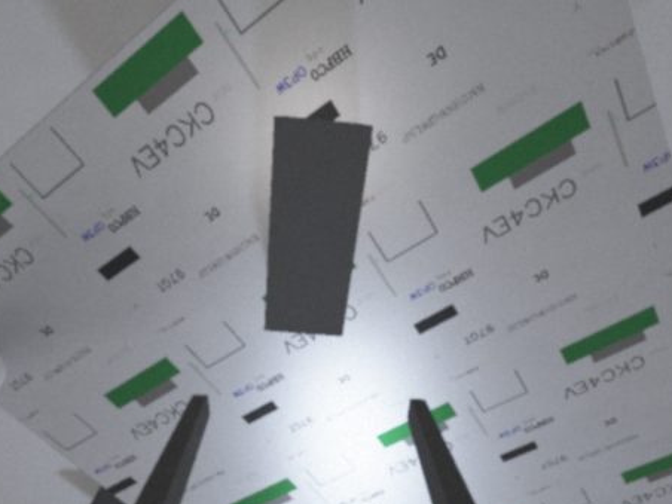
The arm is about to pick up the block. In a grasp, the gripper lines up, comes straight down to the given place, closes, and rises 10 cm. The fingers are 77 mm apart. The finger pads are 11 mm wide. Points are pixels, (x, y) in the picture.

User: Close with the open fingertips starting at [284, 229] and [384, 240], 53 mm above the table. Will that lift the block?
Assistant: No.
